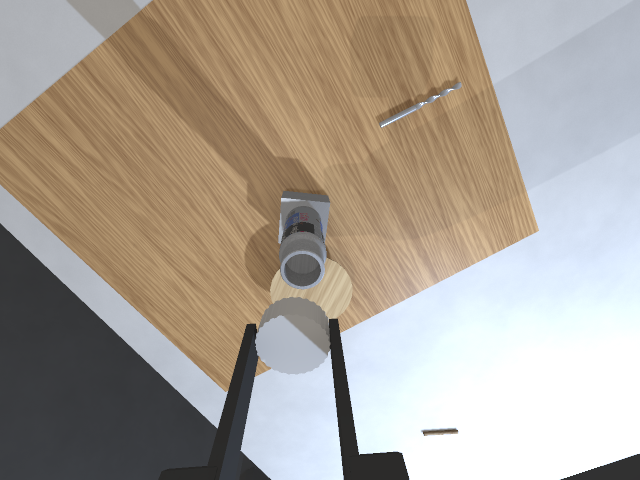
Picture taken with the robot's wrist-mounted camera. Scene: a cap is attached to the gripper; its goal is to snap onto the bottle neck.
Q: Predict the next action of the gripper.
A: Swing the cap's rear end 3° right, pivoting on its leading end. Move the cap 2.5 mm right and 8.7 mm to the near side. Then guide it straight on.
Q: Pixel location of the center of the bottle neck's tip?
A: (302, 270)
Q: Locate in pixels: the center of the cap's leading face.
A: (295, 326)
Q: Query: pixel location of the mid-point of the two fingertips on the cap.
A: (293, 332)
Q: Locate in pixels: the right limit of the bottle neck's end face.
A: (323, 271)
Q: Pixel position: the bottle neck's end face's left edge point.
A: (280, 269)
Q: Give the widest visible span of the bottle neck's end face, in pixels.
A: 43
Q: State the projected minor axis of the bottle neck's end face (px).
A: 38
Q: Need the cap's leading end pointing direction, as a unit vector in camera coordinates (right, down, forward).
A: [0.00, -0.37, 0.93]
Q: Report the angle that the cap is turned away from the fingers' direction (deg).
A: 4
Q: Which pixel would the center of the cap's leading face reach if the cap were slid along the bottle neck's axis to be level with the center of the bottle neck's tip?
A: (297, 283)
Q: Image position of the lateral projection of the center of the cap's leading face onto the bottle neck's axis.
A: (301, 310)
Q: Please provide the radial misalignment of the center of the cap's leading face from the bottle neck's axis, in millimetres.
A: 9.1
